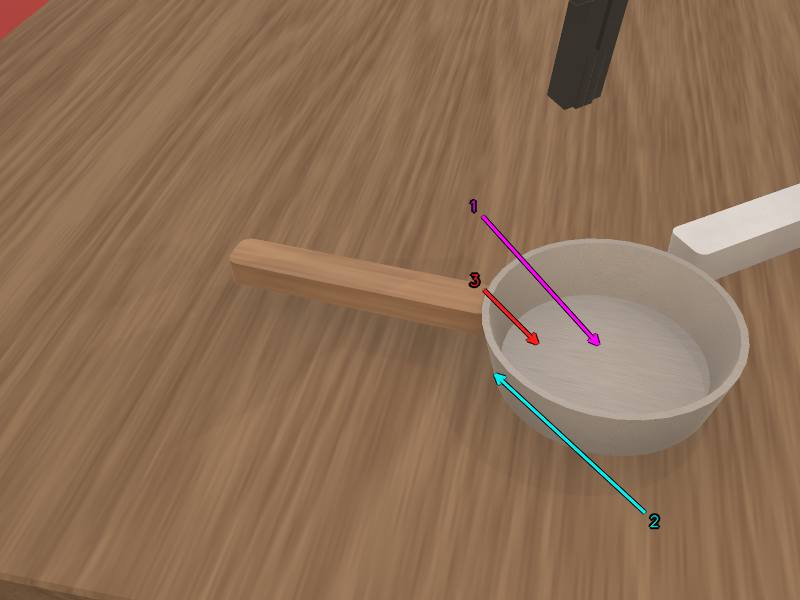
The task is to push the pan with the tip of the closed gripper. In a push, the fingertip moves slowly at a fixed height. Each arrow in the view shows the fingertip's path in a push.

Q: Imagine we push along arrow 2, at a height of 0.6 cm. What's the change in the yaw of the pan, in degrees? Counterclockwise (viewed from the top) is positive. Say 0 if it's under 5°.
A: -35
